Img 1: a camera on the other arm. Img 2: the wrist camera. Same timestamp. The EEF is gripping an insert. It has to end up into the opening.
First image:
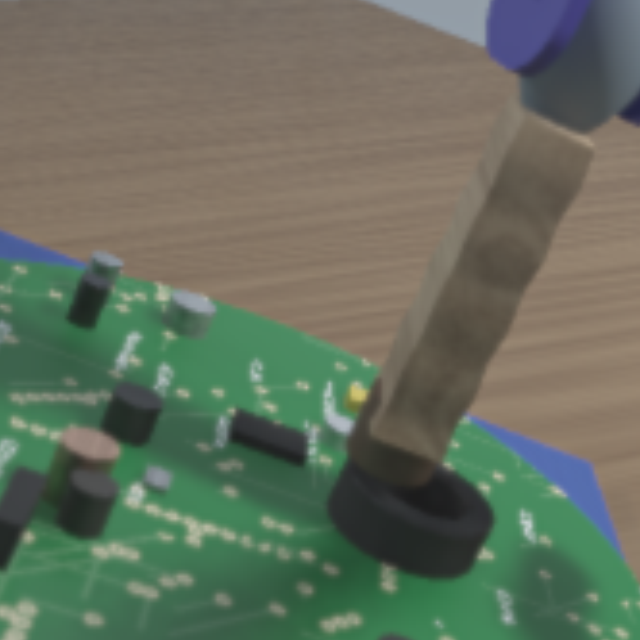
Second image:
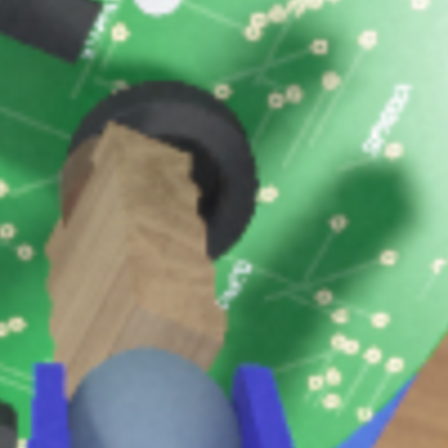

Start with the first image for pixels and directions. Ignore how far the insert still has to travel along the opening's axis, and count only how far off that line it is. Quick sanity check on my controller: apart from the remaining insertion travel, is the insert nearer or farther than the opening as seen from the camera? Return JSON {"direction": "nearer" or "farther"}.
{"direction": "nearer"}
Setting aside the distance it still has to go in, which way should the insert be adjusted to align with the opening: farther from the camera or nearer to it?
Farther
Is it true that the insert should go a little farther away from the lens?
Yes
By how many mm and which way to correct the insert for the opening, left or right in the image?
6 mm right
